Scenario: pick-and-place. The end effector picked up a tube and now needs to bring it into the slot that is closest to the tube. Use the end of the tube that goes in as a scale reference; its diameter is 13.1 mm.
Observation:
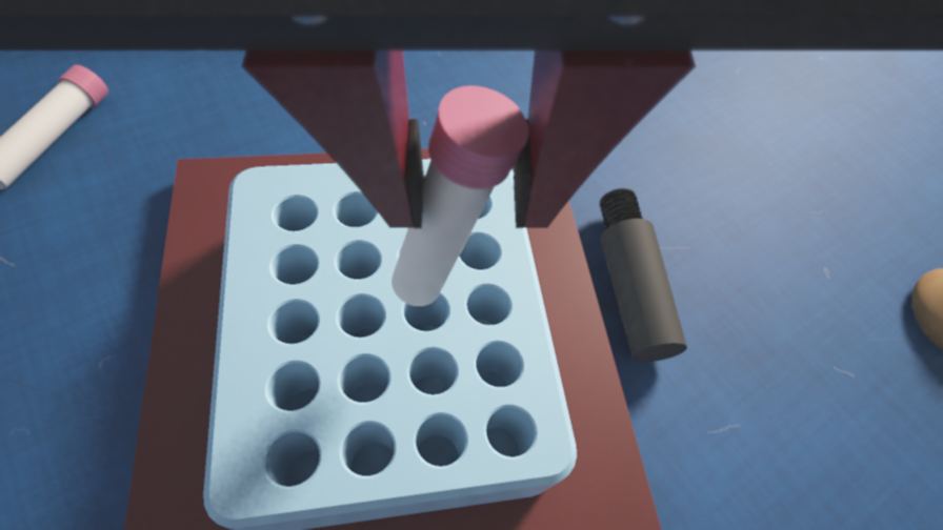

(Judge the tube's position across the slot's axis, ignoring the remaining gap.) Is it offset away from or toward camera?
Toward
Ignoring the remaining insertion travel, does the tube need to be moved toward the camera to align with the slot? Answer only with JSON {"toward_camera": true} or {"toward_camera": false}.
{"toward_camera": false}
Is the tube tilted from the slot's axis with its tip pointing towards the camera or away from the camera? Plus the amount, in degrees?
1° towards
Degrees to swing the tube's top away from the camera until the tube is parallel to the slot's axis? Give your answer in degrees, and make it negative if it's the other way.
-1
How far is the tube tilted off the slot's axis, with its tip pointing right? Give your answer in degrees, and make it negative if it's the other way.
-10
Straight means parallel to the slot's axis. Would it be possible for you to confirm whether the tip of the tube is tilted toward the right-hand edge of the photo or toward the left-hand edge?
It is tilted toward the left-hand edge.
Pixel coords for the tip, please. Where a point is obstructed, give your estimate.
[415, 285]
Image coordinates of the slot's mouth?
[426, 310]
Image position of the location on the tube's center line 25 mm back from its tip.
[437, 233]
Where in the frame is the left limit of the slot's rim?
[403, 309]
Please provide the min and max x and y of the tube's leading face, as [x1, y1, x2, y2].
[393, 265, 437, 305]
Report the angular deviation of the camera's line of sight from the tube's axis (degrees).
30
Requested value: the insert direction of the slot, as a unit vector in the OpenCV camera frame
[-0.09, 0.48, 0.87]
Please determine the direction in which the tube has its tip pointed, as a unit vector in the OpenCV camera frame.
[-0.27, 0.47, 0.84]
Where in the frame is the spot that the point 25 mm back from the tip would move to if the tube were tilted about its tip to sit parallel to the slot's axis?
[417, 232]
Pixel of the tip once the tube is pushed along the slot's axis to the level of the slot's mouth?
[415, 322]
